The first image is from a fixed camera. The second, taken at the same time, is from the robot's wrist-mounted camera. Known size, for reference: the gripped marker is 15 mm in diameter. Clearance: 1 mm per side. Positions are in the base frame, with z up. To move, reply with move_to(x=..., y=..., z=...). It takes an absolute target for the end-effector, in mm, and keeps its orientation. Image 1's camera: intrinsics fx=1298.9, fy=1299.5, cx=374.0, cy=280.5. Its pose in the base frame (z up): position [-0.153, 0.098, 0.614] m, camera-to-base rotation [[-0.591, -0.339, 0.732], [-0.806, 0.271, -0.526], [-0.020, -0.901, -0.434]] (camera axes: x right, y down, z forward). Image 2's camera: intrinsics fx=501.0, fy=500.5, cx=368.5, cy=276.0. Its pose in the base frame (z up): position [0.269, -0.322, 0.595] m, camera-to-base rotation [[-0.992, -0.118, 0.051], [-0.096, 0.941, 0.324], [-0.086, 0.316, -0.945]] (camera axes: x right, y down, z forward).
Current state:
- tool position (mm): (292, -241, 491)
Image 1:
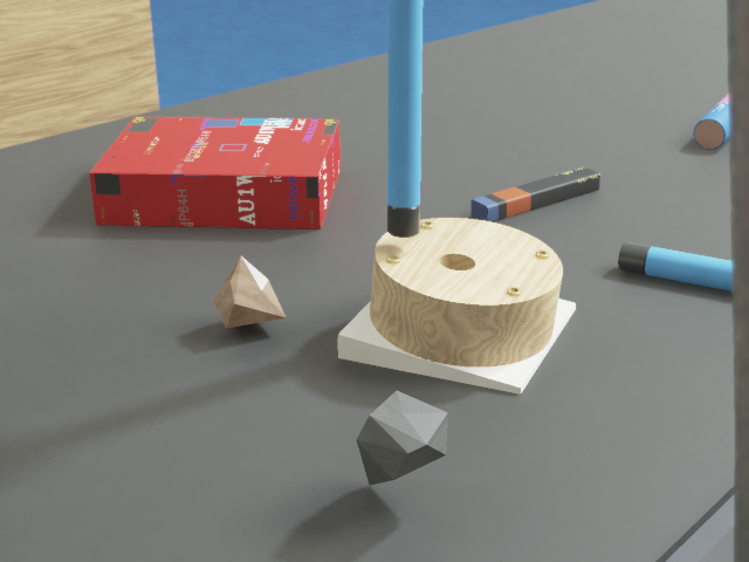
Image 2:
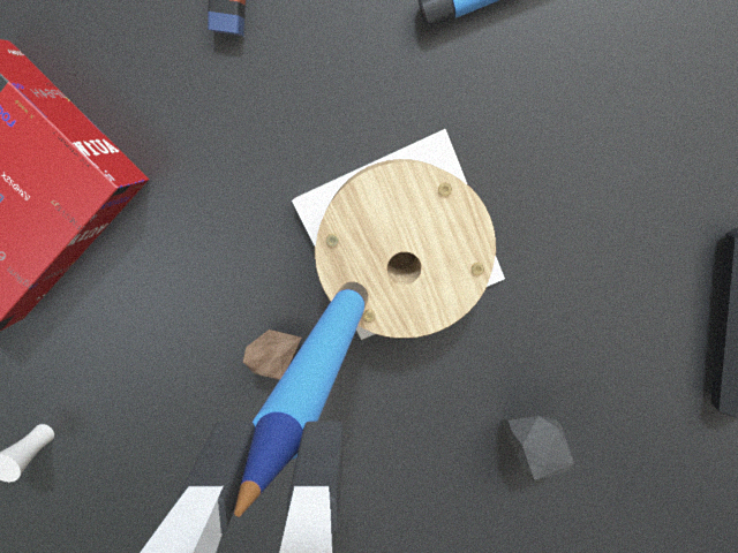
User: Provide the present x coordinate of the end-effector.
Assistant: 292 mm

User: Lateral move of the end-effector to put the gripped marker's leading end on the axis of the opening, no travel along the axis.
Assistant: move_to(x=269, y=-255, z=488)
